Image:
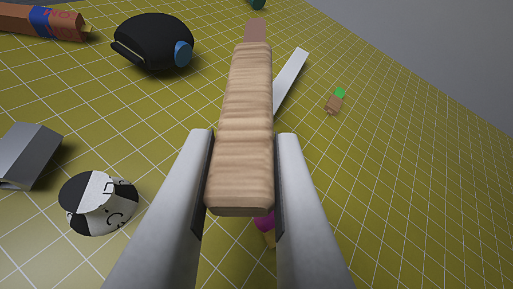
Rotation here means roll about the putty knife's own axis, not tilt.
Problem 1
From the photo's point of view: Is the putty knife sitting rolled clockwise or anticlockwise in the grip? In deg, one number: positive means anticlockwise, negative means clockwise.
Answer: 7
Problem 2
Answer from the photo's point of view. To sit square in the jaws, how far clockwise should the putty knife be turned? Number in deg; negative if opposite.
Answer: 7
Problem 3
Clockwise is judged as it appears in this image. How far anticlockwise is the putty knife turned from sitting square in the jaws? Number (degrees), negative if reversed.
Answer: 7
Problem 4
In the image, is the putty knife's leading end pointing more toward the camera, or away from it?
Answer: Away
